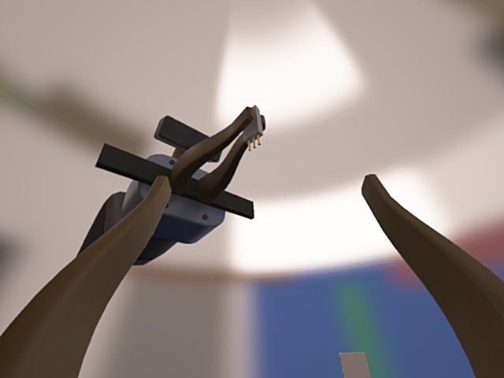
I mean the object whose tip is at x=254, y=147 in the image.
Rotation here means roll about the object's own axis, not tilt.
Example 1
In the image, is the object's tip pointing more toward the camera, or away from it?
toward
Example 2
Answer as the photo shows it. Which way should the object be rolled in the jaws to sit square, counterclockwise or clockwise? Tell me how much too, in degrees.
counterclockwise, 12°
